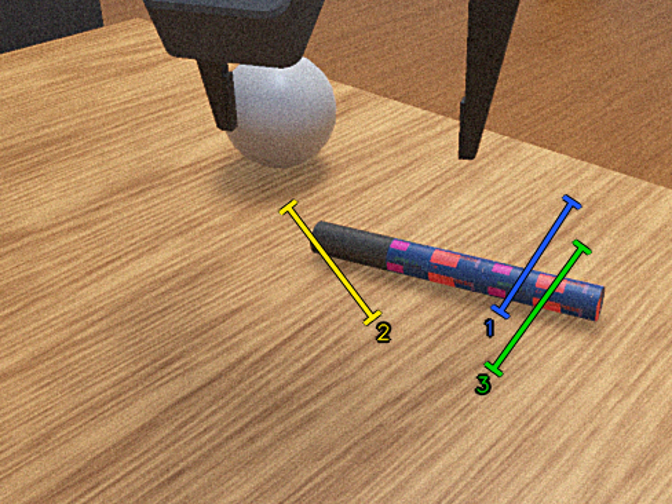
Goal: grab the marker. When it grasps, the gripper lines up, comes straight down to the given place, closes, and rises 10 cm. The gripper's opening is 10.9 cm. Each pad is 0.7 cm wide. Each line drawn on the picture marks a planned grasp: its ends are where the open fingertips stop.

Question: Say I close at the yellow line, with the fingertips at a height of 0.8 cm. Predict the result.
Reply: A finger catches its edge, and pushes it aside.
